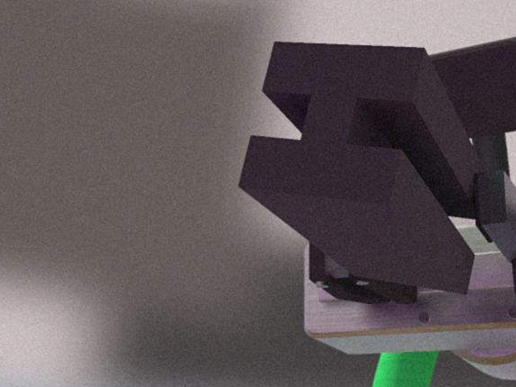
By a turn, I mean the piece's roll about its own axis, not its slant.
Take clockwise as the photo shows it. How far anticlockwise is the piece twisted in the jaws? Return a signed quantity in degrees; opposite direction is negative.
-14
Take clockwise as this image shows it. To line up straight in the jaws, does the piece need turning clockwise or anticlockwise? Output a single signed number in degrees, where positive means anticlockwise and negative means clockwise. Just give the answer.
14
